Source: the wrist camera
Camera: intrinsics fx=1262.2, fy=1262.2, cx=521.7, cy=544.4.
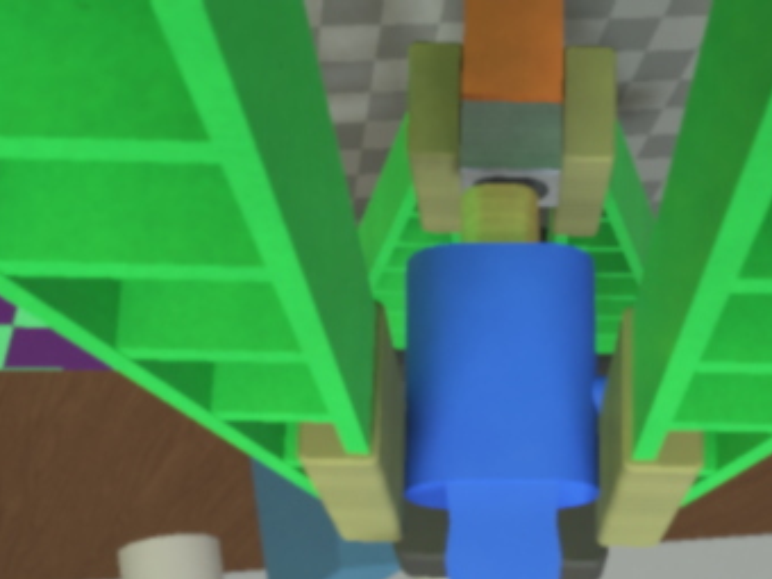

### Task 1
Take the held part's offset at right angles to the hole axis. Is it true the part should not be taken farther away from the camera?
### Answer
No
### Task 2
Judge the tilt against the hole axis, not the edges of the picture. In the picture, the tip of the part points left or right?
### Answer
left
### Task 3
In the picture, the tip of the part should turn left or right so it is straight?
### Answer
right
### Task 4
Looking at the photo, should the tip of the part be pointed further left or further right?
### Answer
It should be pointed further right.
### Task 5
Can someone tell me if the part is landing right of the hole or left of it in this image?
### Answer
It's landing left of it.
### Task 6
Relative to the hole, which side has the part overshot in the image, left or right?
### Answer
Left
